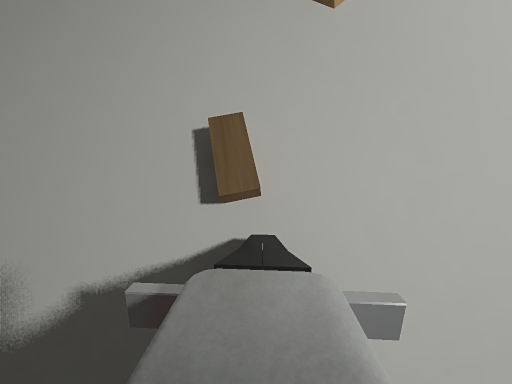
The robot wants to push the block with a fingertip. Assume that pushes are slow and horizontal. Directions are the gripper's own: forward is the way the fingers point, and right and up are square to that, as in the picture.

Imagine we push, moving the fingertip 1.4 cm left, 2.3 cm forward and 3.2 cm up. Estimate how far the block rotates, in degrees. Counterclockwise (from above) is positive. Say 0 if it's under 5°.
0

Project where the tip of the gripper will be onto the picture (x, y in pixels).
[244, 188]

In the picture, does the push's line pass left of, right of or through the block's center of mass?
Through it

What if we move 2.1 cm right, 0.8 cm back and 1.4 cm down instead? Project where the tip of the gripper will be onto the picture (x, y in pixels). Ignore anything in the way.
[297, 276]
